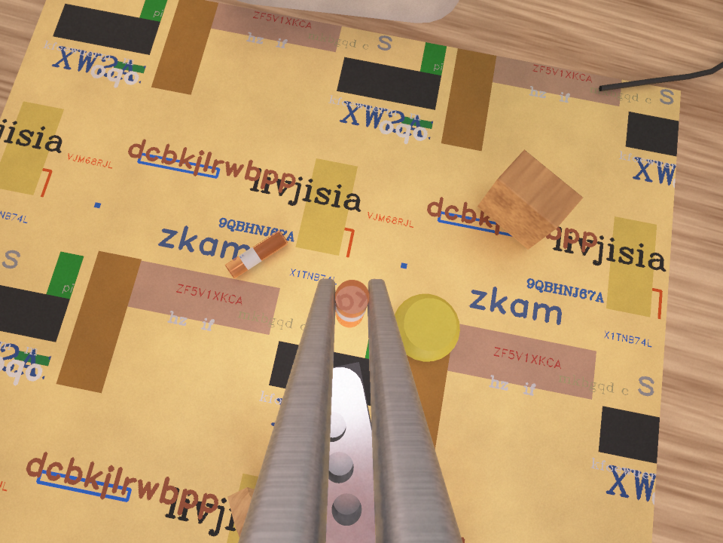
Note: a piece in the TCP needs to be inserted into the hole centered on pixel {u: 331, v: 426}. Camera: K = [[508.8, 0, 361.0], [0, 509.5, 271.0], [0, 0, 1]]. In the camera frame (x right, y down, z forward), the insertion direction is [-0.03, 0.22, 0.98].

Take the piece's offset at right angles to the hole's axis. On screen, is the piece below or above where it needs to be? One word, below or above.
above

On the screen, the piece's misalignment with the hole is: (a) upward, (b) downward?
(a) upward

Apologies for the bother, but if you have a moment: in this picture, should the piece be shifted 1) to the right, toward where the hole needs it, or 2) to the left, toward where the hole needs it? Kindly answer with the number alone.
2
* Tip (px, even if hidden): (349, 314)
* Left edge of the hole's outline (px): (316, 426)
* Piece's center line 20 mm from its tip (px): (350, 305)
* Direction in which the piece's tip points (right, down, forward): [-0.04, 0.22, 0.98]
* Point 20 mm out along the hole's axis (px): (329, 431)
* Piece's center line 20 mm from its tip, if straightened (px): (349, 305)
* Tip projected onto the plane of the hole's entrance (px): (349, 323)
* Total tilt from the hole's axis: 1°
